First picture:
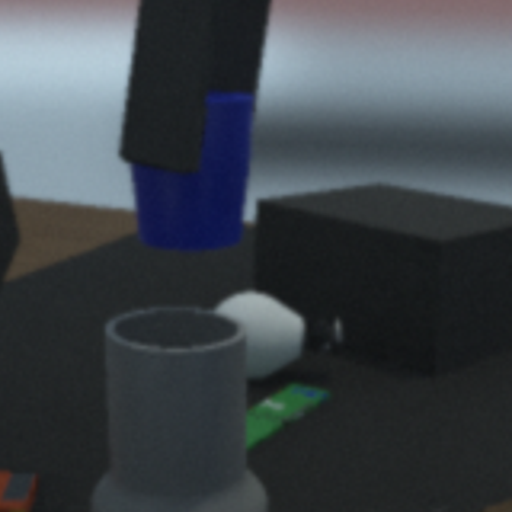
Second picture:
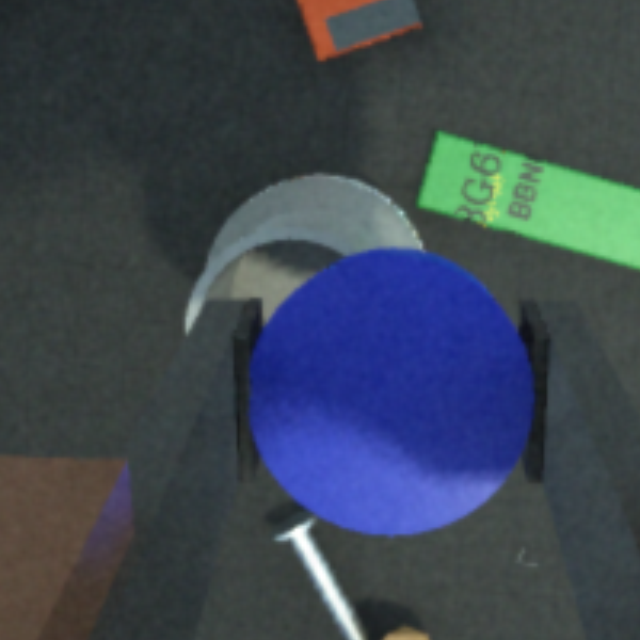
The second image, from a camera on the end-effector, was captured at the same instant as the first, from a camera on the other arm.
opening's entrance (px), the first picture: (176, 328)
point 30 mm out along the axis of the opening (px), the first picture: (175, 197)
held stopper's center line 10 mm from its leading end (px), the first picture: (190, 196)
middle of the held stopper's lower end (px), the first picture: (190, 238)
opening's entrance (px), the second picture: (292, 335)
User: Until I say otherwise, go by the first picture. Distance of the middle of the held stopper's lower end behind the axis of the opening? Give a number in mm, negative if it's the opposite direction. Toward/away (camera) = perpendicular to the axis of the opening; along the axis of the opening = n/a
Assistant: 16
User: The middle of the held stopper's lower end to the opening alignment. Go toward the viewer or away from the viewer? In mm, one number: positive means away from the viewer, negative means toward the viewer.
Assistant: -16
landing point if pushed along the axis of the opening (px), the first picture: (190, 308)
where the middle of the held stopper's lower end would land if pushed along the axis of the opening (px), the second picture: (400, 319)
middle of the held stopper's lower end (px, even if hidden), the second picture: (399, 341)
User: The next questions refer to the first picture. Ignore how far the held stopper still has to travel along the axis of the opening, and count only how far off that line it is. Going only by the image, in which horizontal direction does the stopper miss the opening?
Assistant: Rightward
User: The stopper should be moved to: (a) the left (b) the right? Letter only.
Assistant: a
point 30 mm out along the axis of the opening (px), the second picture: (267, 379)
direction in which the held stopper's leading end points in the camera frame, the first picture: [-0.02, 1.00, 0.09]
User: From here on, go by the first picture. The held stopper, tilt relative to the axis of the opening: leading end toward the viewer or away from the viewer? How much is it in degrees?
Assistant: away, 0.9 degrees
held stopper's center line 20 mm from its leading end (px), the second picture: (394, 372)
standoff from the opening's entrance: 17 mm
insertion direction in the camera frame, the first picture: [-0.02, 1.00, 0.07]
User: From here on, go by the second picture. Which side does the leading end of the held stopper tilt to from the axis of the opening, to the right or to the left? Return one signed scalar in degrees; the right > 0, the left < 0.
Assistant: 1.1
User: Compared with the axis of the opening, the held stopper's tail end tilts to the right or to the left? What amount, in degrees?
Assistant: left, 1.1 degrees
